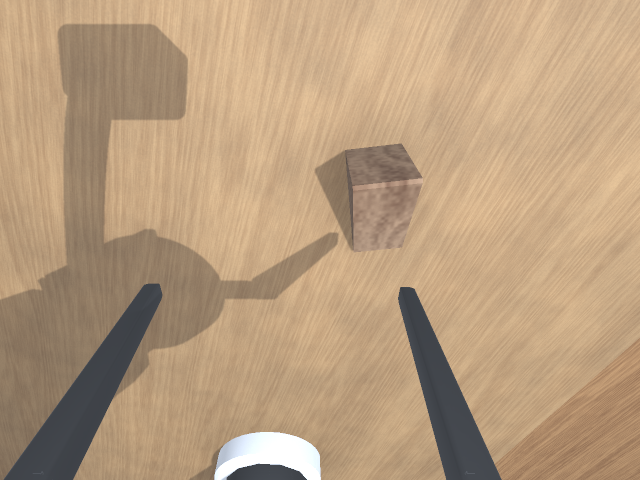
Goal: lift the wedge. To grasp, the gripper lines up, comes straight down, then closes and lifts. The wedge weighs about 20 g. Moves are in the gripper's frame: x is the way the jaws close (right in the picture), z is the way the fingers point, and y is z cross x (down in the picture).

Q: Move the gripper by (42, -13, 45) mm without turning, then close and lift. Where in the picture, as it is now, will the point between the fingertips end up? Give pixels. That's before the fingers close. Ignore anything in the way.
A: (380, 205)

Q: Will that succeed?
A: Yes.
